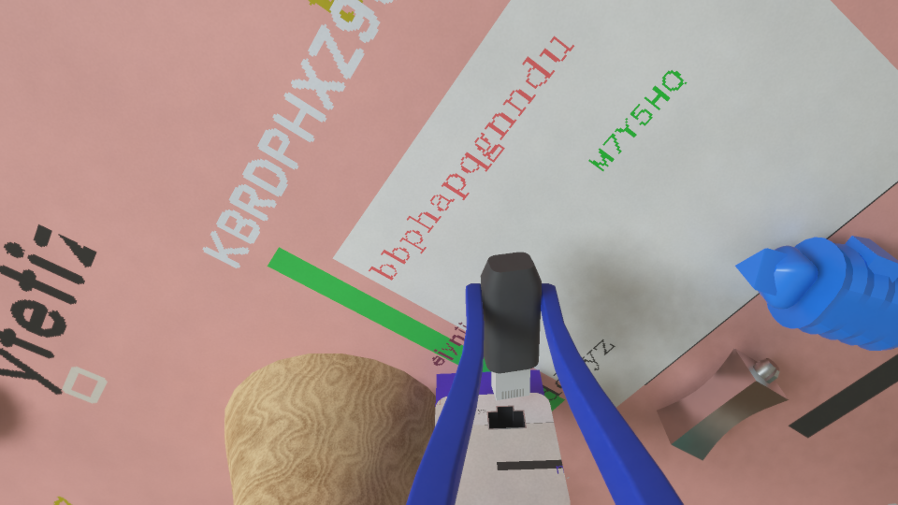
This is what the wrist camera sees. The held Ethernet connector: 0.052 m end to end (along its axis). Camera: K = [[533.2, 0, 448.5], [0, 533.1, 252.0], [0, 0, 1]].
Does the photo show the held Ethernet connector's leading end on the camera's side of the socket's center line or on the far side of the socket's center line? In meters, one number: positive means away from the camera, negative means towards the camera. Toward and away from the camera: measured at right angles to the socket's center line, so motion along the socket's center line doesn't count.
0.0062
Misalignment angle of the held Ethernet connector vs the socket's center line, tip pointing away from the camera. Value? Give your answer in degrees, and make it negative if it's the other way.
-1
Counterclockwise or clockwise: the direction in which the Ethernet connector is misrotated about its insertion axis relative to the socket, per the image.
counterclockwise
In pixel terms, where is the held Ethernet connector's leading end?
[510, 391]
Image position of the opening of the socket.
[506, 419]
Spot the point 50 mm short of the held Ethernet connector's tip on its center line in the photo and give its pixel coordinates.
[510, 268]
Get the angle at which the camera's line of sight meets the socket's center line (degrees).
41°
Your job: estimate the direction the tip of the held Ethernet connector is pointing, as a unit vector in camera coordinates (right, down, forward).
[0.06, 0.86, 0.51]
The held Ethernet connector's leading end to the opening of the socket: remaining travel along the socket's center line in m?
0.0071 m
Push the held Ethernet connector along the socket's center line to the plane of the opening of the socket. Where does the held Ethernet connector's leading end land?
[510, 405]
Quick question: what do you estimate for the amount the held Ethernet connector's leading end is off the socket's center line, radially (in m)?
0.0063 m
